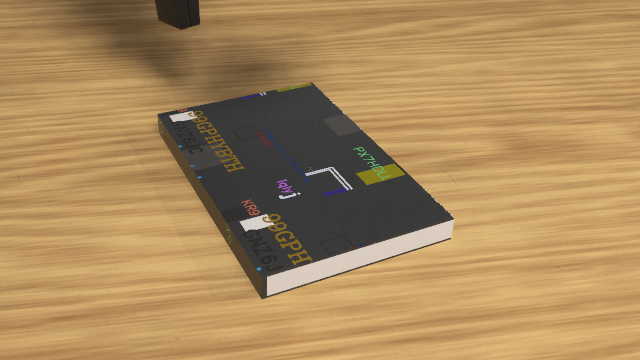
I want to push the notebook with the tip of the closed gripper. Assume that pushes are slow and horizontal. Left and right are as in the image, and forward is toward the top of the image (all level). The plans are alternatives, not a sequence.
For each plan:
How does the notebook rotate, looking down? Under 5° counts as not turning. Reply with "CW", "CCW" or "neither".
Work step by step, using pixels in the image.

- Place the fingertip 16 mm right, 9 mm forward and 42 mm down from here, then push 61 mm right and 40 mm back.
Center of mass: [291, 171]
Path: [218, 93] to [336, 135]
Looking along the push, its line passes 38 mm left of the center of mass.
Pushing on the left turns it clockwise.
Answer: CW

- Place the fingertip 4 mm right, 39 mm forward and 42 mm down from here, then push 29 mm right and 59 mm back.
Center of mass: [291, 171]
Path: [203, 66] to [247, 120]
Looking along the push, its line passes 1 mm right of the center of mass.
That leaves almost no lever to turn it.
Answer: neither
